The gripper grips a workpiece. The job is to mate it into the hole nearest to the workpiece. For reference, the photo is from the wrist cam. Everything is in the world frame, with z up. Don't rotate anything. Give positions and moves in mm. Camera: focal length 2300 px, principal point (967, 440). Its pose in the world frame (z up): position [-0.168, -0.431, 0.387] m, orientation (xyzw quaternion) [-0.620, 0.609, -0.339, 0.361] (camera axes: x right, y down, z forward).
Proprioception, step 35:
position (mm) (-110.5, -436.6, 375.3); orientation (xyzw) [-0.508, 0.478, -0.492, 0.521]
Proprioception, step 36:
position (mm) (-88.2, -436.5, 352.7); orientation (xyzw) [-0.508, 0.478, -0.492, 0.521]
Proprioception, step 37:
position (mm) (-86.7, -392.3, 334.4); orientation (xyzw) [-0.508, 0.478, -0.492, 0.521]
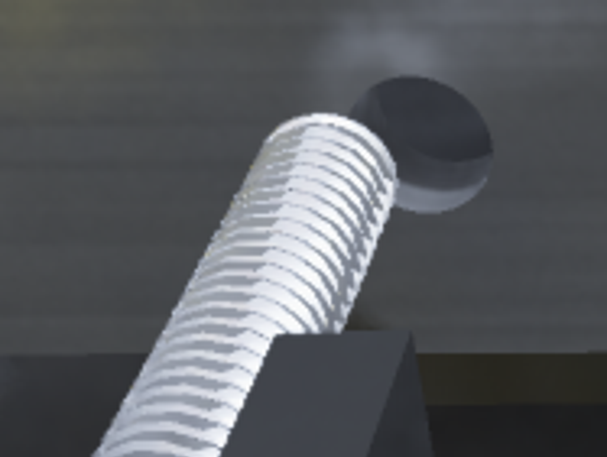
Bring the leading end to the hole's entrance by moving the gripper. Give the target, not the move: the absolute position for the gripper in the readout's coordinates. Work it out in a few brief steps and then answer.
Now at (-86.7, -392.3, 334.4)
Move by (5.4, -3.8, -0.6)
x: -86.7 + 5.4 = -81.3
y: -392.3 - 3.8 = -396.1
z: 334.4 - 0.6 = 333.8
Answer: (-81.3, -396.1, 333.8)
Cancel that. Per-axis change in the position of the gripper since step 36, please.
(1.5, 44.2, -18.3)
